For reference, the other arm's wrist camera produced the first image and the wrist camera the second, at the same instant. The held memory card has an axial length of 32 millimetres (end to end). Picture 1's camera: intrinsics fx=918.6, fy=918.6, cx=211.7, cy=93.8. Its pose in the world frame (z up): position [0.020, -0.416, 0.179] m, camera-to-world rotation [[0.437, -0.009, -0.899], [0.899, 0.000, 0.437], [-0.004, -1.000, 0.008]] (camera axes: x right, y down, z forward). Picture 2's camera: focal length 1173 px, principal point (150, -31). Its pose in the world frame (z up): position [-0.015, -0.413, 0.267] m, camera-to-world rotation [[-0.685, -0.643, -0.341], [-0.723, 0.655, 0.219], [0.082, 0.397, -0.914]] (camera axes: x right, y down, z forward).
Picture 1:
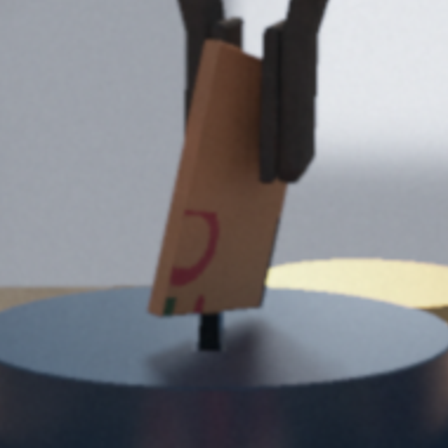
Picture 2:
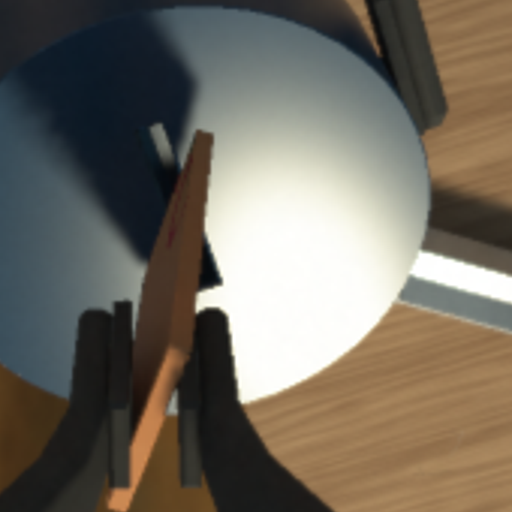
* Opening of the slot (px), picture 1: (209, 327)
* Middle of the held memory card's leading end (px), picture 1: (209, 310)
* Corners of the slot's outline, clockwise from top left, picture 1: (199, 308), (219, 308), (221, 350), (196, 350)
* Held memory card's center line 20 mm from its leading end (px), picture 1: (242, 152)
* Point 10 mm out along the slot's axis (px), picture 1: (209, 247)
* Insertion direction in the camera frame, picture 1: [0.00, 1.00, -0.04]
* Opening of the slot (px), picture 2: (180, 210)
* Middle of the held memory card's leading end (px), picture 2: (177, 208)
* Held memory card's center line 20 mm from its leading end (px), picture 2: (159, 337)
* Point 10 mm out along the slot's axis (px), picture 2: (190, 265)
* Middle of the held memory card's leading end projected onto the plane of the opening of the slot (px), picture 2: (175, 195)
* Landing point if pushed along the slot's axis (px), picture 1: (209, 331)
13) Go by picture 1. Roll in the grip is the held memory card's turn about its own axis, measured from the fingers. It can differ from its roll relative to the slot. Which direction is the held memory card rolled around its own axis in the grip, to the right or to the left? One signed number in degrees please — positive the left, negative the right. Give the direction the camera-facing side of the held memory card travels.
15
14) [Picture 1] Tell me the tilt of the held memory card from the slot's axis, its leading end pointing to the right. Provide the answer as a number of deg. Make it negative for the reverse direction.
-12
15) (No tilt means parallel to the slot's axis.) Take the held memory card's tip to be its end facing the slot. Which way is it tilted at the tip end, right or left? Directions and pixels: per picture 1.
left
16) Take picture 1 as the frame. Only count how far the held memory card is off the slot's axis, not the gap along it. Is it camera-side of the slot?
Yes.
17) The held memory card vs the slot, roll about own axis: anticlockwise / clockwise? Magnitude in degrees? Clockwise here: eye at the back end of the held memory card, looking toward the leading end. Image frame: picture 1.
32° clockwise
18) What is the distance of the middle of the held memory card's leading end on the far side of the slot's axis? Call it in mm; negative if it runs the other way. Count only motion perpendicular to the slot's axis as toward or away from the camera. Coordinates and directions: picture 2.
-2.4
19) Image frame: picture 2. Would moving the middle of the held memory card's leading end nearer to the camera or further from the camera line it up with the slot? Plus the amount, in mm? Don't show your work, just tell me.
2.4 mm further
